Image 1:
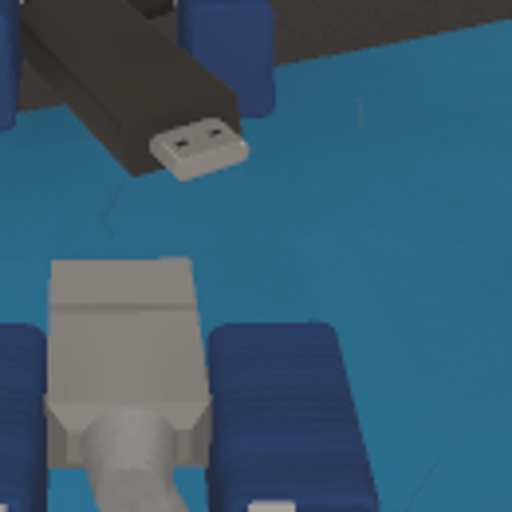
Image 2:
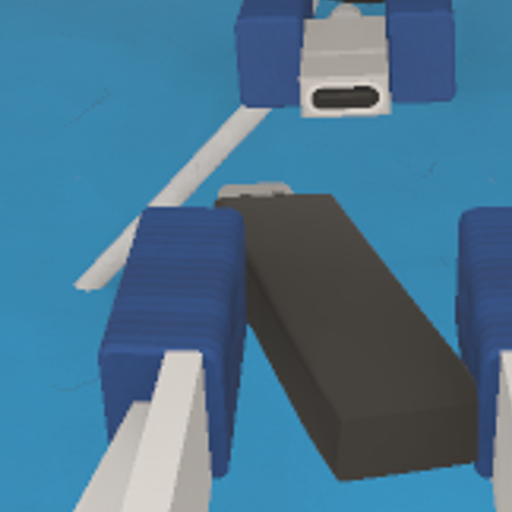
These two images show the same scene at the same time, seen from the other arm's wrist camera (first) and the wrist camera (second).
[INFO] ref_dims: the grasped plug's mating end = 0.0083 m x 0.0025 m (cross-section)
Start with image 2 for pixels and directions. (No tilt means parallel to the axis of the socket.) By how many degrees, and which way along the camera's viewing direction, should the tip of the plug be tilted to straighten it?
4° toward the camera
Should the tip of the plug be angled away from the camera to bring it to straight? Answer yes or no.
no
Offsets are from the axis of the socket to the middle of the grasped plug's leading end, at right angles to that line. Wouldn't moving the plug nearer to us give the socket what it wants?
Yes
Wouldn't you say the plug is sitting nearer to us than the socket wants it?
No
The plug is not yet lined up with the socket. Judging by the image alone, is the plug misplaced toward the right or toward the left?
Toward the left
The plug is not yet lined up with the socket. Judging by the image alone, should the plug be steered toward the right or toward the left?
Toward the right
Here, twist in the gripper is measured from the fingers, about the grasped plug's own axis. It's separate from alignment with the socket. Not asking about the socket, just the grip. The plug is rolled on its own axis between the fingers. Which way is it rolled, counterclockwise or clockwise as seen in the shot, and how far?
Clockwise, 6°
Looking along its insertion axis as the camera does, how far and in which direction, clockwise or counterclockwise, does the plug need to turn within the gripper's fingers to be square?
It needs to turn 6° counterclockwise in the fingers.
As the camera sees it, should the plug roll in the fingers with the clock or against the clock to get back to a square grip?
against the clock
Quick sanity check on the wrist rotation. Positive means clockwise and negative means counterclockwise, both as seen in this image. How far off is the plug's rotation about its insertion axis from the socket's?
9°
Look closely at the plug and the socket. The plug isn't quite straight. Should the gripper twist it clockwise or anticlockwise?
anticlockwise
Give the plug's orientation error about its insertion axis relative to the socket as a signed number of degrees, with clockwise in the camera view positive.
9°
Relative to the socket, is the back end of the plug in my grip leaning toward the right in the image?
Yes
